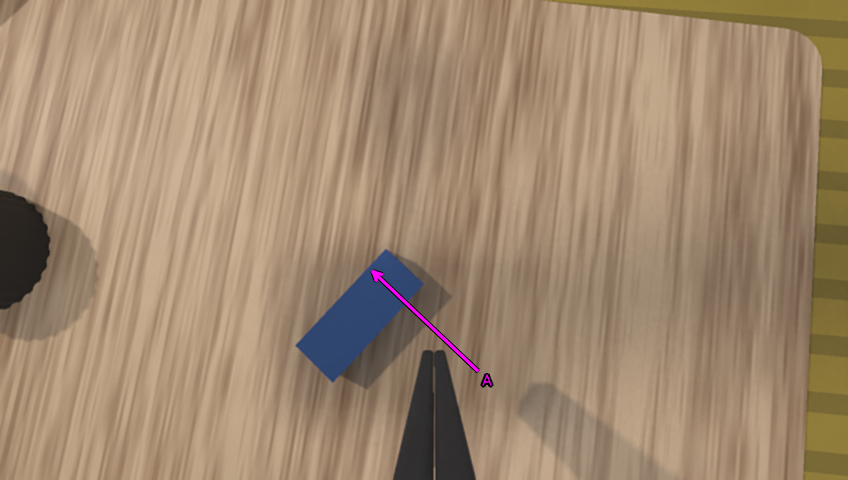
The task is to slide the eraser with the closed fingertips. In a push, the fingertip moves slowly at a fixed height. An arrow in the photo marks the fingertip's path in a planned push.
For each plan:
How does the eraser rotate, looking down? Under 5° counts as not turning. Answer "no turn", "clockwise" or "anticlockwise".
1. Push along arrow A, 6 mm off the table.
anticlockwise
